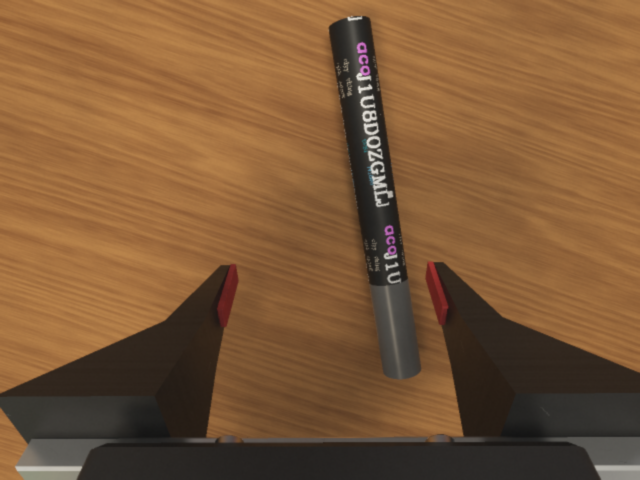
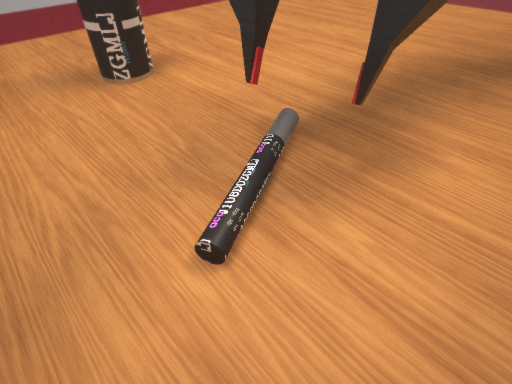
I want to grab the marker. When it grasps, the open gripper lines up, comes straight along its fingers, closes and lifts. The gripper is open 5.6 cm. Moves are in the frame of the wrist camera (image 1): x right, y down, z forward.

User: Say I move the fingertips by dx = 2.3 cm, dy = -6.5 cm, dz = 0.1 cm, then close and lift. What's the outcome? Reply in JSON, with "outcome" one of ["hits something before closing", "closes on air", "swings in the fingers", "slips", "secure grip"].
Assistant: {"outcome": "closes on air"}

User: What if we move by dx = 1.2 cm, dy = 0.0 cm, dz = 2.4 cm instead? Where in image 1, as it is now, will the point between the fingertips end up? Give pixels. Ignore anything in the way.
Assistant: (363, 265)

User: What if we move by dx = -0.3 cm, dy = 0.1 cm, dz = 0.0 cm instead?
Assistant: (320, 275)

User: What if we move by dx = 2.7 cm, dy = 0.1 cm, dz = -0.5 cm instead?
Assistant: (425, 276)
